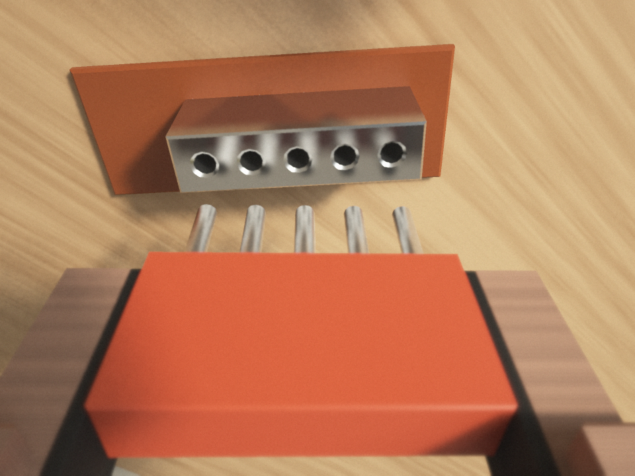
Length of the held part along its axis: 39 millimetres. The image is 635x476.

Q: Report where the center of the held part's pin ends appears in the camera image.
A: [304, 213]
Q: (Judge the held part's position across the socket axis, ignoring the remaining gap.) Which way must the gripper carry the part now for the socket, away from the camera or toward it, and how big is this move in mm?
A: Toward the camera, 5.9 mm.
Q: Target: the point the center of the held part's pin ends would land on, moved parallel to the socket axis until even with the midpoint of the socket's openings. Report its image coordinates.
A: [305, 189]
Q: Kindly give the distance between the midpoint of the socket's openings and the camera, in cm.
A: 8.4 cm
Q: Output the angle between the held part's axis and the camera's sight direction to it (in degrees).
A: 34°
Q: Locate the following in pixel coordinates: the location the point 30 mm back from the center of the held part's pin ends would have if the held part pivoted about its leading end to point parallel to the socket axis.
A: [303, 358]
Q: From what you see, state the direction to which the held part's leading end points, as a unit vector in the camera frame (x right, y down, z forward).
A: [-0.02, -0.60, 0.80]
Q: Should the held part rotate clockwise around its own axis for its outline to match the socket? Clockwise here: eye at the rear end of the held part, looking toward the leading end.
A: No
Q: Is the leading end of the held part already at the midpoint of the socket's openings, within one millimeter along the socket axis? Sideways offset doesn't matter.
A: No
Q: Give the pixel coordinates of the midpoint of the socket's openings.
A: [297, 159]
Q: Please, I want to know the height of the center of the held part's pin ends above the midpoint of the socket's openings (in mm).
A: 7.5 mm
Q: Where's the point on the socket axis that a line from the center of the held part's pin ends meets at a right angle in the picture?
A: [297, 182]
